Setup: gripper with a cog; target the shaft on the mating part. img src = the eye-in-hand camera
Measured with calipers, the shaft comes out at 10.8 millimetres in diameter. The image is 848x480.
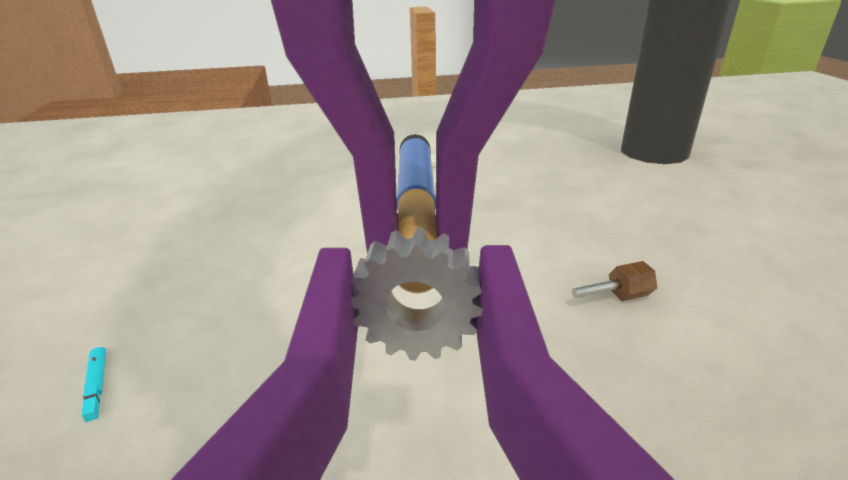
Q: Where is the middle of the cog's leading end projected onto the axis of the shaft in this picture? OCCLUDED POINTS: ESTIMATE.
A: (417, 280)
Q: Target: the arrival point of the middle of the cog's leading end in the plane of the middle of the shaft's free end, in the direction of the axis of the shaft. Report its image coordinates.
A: (417, 281)
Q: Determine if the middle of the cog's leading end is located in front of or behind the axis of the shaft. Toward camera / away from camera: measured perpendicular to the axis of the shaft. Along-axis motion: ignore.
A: Behind
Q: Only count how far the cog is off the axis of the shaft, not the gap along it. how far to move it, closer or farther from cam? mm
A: closer, 1.5 mm
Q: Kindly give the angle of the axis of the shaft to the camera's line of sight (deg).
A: 30.8 degrees
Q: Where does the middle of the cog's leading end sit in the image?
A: (417, 286)
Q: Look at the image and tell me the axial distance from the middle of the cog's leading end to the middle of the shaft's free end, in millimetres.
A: 2.1 mm
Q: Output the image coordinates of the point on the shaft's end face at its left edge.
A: (397, 275)
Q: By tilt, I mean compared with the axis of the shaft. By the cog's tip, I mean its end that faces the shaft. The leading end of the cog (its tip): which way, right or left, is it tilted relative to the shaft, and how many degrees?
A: Right, 5.0°
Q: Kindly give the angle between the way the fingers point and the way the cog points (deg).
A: 13.4 degrees
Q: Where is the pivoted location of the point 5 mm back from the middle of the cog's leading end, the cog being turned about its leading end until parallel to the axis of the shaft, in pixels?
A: (418, 298)
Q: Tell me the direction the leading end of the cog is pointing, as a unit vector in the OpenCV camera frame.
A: [0.08, -0.46, 0.88]
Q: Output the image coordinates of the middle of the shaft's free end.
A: (417, 275)
